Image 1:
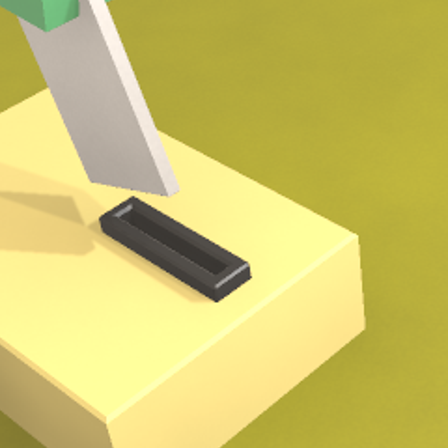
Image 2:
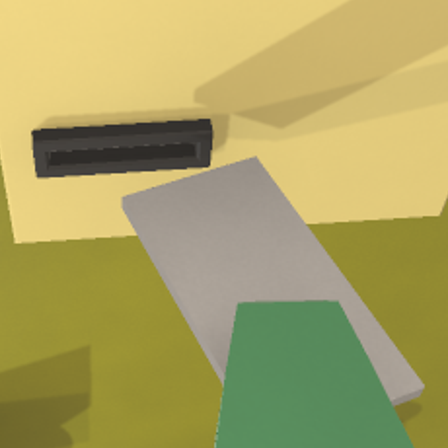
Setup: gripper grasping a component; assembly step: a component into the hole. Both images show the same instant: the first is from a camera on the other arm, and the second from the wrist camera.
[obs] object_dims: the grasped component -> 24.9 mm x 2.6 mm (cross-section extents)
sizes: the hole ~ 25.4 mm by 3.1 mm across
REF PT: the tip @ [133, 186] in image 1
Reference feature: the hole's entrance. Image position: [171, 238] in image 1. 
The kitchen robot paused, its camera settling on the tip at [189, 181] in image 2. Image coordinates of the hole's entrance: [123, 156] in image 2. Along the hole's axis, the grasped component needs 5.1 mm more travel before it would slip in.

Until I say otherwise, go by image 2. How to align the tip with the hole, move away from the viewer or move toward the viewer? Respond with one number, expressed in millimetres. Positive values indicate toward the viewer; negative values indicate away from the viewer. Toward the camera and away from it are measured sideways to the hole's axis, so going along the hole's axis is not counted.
3
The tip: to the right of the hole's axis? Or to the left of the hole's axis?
right
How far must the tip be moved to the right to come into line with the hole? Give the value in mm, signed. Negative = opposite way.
-10
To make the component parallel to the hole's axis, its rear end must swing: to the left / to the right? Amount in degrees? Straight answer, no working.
left, 18°
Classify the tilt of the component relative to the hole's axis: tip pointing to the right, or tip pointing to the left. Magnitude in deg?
left, 18°
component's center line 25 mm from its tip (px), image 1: [77, 53]
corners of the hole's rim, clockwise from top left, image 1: [117, 214], [131, 206], [228, 263], [215, 273]
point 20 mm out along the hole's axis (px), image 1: [151, 142]
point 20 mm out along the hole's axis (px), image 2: [132, 242]
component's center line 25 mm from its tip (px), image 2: [257, 285]
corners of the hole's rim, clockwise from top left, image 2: [48, 154], [197, 144], [196, 158], [49, 167]
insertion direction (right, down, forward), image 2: [-0.07, -0.82, 0.56]
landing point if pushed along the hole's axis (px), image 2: [185, 160]
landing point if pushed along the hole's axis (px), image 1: [139, 209]
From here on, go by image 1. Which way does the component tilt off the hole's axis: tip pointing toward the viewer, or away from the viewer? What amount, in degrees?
toward, 15°
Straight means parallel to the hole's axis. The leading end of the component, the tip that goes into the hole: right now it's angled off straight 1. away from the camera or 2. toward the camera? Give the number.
2
